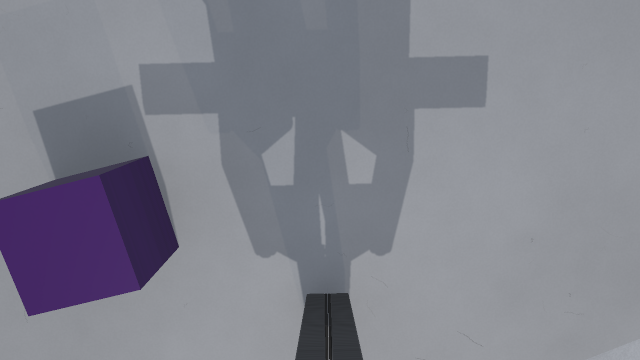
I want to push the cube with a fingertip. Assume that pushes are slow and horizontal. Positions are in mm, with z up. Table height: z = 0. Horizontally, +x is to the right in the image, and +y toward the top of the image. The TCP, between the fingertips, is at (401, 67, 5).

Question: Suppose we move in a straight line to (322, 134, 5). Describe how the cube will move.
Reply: It slides, and turns counterclockwise by about 20° (seen from above).
